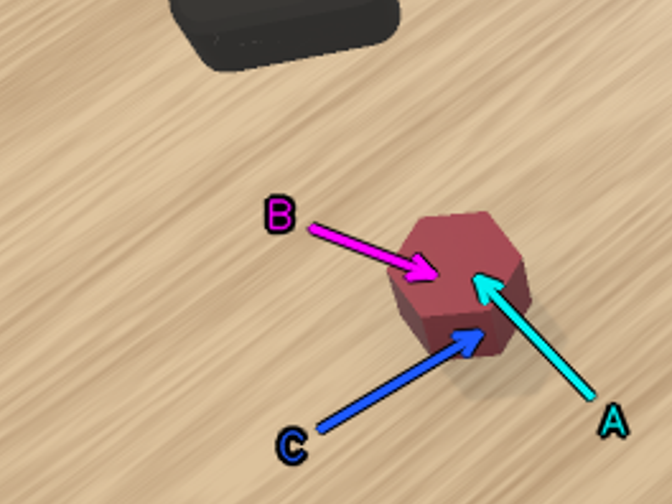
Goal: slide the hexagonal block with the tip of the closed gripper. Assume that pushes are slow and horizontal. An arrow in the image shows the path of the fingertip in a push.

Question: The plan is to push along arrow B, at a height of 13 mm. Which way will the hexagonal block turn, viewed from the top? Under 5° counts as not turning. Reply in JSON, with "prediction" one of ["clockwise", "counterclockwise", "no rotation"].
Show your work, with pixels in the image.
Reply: The push goes from [312, 228] to [431, 274].
In the image, it goes mostly right.
The center of mass is at [460, 286].
The push's line passes through the center of mass.
Pushing right, through the center of mass, slides it with almost no turn.
Answer: {"prediction": "no rotation"}
